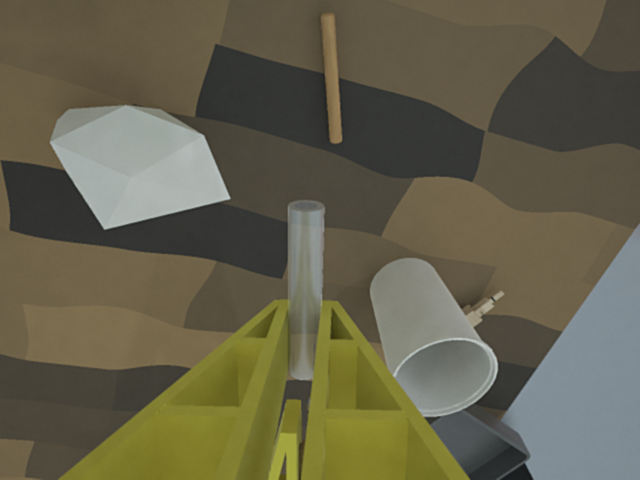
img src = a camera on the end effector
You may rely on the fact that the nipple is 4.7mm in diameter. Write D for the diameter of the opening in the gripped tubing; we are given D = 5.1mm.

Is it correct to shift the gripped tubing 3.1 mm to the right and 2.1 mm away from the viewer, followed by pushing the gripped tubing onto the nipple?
Not yet. Tilt the gripped tubing's rear end 7° away from the viewer, pivoting on its leading end. Then make that move, and guide it straight on.
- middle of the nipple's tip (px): [316, 396]
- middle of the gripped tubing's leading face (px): [303, 370]
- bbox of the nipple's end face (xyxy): [309, 392, 323, 400]
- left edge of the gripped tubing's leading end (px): [287, 370]
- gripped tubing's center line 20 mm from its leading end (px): [304, 298]
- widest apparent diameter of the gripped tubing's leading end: 32 px
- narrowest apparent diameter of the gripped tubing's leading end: 19 px
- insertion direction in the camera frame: [-0.01, 0.97, 0.25]
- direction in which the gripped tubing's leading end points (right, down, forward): [-0.03, 0.93, 0.37]
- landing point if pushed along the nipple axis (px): [303, 401]
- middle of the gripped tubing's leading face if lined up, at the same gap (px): [316, 366]
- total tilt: 7°
